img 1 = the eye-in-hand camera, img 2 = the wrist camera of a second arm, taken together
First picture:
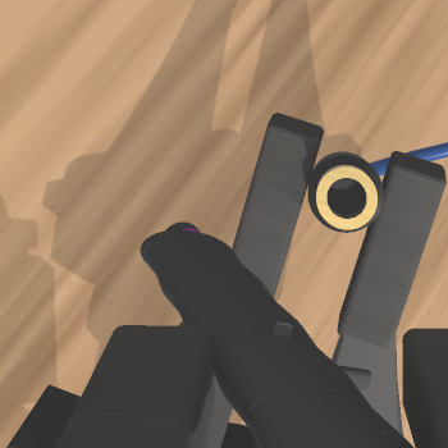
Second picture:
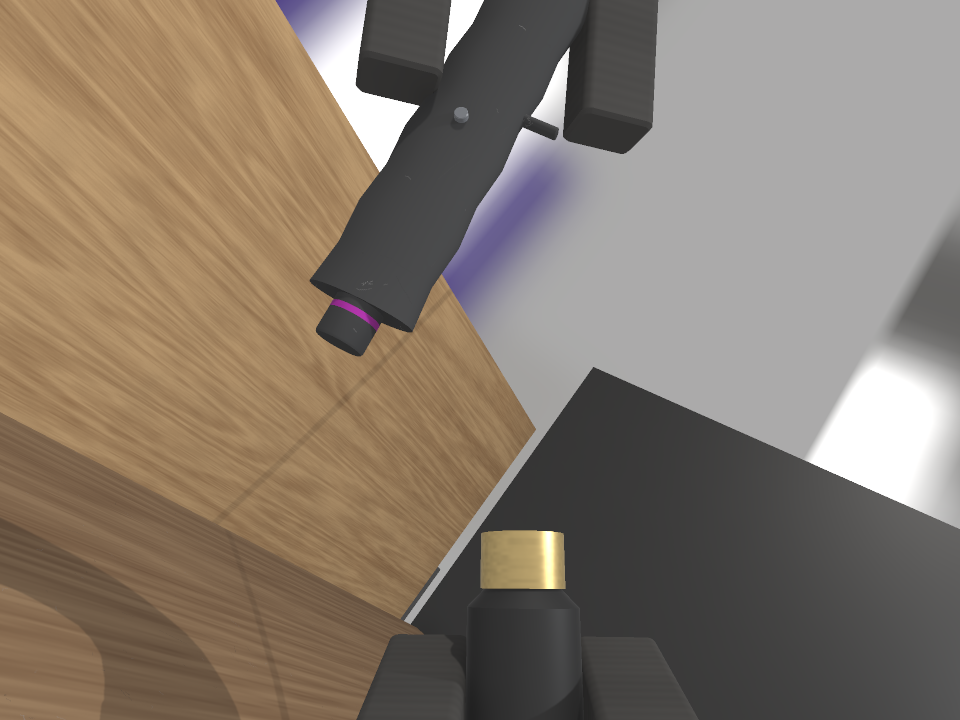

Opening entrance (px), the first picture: (346, 198)
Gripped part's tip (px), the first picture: (180, 243)
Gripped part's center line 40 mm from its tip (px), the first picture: (290, 389)
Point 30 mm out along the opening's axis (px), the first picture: (353, 222)
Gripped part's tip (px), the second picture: (338, 343)
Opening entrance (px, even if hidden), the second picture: (522, 533)
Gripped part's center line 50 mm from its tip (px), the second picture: (530, 17)
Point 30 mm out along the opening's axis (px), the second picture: (519, 300)
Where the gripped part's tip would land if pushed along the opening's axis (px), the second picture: (322, 523)
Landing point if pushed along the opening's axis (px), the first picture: (201, 224)
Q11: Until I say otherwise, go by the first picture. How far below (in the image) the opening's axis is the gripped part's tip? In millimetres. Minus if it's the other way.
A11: 4.2
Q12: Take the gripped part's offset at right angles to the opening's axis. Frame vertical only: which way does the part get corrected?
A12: Toward the top
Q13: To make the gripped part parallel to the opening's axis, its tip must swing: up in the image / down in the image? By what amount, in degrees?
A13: Down, 10°
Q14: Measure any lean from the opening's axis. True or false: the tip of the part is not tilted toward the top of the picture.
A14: False
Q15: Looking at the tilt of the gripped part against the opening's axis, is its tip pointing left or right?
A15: Left
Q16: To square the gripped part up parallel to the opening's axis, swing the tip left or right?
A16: Right
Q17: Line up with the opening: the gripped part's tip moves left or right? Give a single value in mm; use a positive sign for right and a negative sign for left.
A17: 23.1
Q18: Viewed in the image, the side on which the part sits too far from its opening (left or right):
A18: Left
